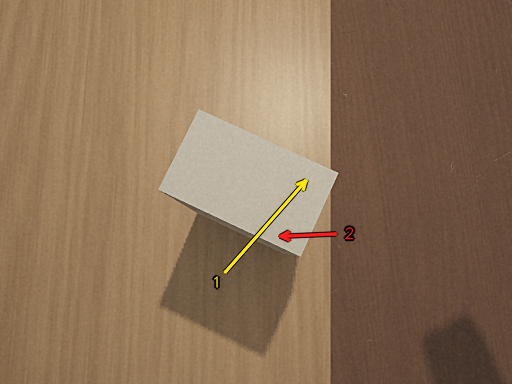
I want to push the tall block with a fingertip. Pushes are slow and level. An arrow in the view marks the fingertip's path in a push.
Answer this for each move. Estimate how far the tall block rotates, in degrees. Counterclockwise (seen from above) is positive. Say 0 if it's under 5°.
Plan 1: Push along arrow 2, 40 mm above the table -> -23
